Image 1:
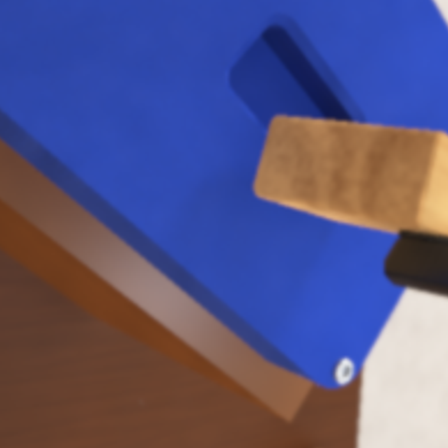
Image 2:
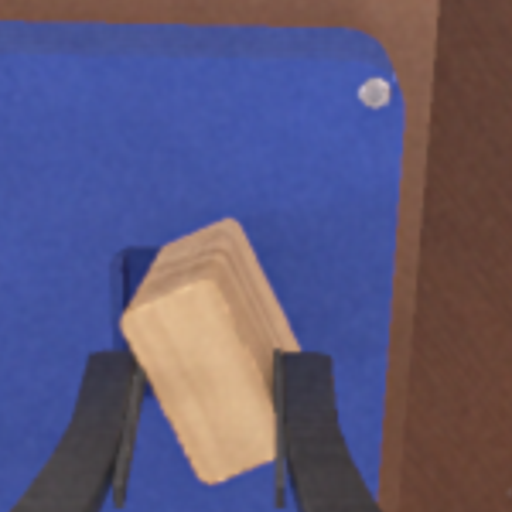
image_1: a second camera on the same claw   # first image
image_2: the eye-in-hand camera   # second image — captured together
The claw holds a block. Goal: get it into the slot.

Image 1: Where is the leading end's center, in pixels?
(308, 172)

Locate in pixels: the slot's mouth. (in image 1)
(303, 104)

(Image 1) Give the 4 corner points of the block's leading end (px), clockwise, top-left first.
(272, 116), (355, 155), (340, 219), (252, 191)

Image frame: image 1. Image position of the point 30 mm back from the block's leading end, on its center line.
(437, 192)

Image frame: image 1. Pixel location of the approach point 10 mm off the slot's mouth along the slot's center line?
(334, 103)

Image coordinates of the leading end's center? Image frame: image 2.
(231, 304)

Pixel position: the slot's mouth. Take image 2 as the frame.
(171, 331)

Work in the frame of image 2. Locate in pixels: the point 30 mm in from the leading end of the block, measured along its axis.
(212, 369)

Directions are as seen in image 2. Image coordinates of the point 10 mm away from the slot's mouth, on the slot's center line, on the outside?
(167, 361)

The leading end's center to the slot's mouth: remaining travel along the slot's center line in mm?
4.0 mm

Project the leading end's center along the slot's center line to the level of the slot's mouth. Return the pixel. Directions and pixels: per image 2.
(231, 292)

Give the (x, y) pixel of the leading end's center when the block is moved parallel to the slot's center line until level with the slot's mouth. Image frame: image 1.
(296, 171)

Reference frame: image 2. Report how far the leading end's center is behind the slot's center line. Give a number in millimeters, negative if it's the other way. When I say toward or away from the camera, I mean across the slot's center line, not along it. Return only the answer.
-9.5

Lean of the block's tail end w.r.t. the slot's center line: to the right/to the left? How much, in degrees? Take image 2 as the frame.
Left, 5 degrees

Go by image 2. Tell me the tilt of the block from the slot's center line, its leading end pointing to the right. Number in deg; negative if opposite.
5

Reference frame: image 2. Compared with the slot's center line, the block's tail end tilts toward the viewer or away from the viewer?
Toward

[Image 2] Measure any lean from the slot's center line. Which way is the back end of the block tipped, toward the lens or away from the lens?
Toward the lens

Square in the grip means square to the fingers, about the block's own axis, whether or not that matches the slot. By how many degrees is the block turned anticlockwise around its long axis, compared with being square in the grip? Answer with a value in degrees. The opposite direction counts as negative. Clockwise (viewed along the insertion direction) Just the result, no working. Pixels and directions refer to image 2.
26

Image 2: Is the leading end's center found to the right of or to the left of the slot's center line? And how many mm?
Right, 10.4 mm

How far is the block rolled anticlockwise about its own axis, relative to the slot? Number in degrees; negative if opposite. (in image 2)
27

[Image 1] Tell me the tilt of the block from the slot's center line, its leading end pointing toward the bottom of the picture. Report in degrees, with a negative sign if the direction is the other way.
-5

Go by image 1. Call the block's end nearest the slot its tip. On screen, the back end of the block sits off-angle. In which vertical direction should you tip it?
Up
